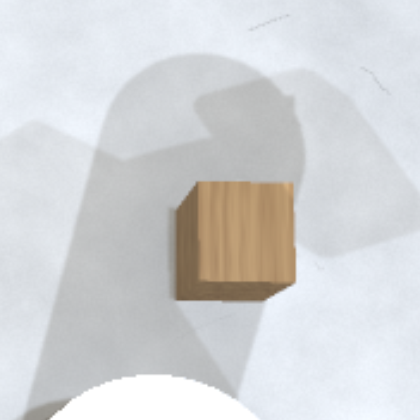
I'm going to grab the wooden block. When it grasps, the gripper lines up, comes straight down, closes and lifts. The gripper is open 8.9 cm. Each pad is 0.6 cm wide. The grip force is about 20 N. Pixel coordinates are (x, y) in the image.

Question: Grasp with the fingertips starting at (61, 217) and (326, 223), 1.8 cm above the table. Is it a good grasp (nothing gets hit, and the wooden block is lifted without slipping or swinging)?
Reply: Yes
